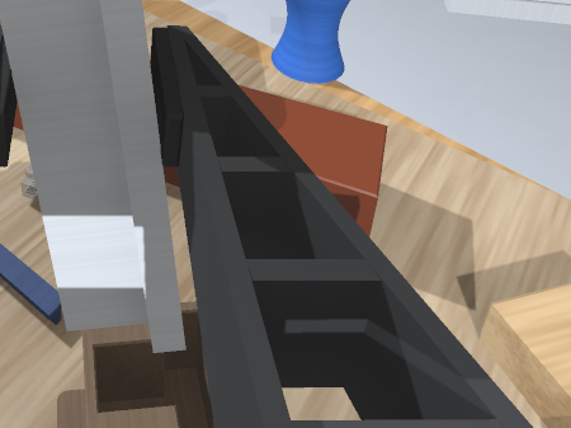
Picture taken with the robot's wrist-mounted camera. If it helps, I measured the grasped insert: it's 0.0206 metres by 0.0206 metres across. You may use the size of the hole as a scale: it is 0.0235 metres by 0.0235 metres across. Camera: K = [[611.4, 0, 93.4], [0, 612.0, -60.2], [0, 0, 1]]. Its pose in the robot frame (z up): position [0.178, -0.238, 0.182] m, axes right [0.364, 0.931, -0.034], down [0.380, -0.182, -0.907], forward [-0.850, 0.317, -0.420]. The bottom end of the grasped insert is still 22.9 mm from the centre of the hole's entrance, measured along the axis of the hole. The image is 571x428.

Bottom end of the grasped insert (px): (122, 301)
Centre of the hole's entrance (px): (154, 371)
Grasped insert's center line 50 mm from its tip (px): (83, 68)
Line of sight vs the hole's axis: 30°
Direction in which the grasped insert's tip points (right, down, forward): [0.14, 0.93, 0.33]
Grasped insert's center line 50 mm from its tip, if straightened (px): (118, 83)
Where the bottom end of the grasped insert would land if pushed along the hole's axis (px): (124, 376)

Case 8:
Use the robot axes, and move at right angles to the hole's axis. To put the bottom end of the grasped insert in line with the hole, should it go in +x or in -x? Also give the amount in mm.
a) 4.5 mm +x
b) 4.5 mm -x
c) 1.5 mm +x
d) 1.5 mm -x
c

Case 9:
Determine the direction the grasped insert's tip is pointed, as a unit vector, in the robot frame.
[0.12, 0.07, -0.99]

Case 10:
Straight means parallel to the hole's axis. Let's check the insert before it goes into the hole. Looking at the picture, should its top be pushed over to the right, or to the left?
Right

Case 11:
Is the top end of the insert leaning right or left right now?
Left

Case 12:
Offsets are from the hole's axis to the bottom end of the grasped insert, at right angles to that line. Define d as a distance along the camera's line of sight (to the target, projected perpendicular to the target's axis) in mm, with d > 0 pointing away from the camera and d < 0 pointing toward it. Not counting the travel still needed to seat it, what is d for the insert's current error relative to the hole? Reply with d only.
-1.2

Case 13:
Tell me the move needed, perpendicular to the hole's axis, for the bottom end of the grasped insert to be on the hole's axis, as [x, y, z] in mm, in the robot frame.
[1.5, 6.0, 0.0]

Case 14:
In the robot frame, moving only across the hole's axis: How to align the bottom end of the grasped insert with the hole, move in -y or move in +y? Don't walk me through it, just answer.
+y

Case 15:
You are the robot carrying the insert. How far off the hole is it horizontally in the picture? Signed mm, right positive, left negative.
-6.1 mm

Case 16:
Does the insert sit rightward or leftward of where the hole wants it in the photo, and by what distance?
Leftward, 6.1 mm

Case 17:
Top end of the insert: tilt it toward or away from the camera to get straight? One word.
toward

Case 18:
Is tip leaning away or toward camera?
toward

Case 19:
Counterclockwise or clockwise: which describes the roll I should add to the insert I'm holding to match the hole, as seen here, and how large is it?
Counterclockwise, 3°.

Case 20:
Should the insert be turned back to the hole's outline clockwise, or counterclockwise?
counterclockwise
